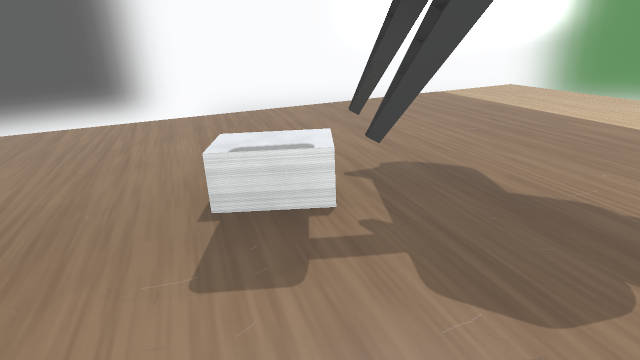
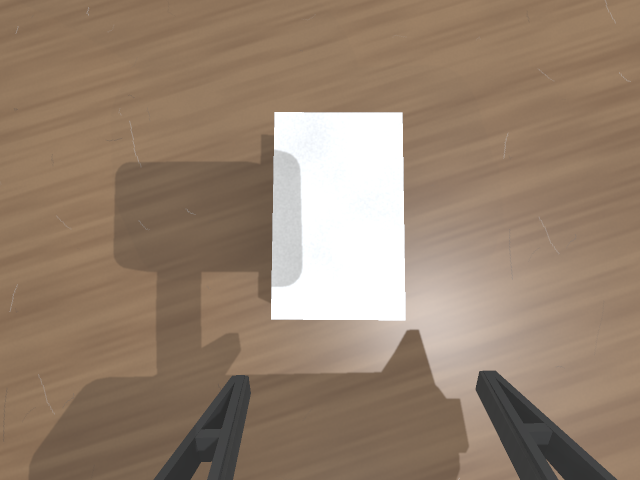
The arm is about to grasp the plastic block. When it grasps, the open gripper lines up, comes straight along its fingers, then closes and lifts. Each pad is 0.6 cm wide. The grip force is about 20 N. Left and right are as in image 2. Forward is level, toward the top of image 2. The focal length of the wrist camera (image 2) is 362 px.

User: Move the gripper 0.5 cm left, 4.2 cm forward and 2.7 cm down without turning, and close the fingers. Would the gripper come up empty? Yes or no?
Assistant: No
